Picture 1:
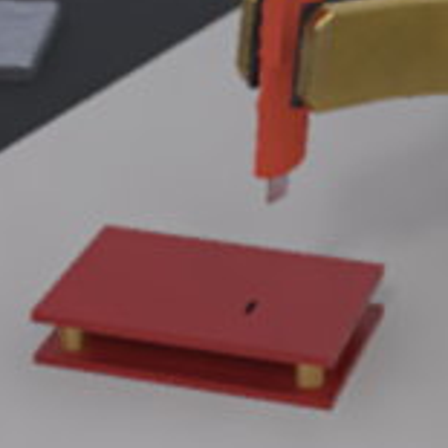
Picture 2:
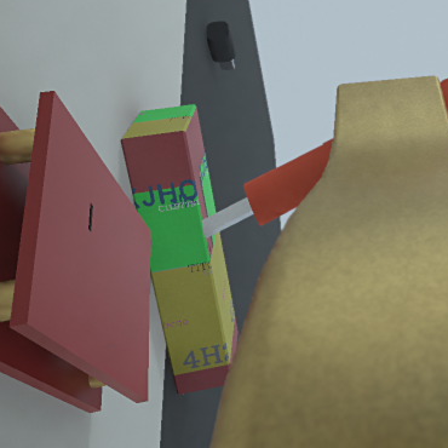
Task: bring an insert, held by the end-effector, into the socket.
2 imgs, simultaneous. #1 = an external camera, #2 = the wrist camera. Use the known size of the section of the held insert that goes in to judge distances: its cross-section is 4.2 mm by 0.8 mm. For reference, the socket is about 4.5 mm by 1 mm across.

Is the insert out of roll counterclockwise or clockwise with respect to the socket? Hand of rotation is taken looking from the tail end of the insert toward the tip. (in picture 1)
Clockwise
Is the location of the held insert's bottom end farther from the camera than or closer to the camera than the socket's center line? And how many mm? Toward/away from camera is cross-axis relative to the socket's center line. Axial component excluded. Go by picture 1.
Farther, 5.4 mm
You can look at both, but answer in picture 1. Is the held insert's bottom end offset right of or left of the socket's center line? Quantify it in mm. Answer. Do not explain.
Right, 4.6 mm
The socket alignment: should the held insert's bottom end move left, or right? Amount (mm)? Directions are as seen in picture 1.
Left, 4.6 mm
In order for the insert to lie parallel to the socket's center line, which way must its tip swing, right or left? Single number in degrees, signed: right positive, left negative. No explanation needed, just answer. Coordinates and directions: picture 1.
4
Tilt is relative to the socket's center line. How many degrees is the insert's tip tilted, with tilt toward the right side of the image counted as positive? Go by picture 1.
-4°
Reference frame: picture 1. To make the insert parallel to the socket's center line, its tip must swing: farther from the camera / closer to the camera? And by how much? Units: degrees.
Closer, 18 degrees
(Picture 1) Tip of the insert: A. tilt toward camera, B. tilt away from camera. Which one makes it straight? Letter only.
A
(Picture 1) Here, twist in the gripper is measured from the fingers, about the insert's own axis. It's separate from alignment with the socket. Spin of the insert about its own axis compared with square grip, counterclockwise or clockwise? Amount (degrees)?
Can't tell exactly from this view: somewhere between 11 degrees clockwise and 17 degrees counterclockwise. A closer look or another angle would help.
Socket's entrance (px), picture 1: (250, 307)
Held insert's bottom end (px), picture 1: (276, 199)
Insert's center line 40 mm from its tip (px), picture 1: (292, 13)
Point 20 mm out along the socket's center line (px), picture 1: (249, 202)
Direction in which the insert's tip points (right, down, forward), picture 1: [-0.08, 0.66, 0.75]
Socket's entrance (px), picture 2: (90, 217)
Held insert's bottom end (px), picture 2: (203, 229)
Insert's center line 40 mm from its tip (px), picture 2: (425, 116)
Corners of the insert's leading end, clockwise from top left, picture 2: (201, 220), (203, 223), (206, 238), (203, 235)
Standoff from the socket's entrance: 18.0 mm
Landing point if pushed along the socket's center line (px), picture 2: (81, 248)
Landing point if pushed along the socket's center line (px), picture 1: (277, 292)
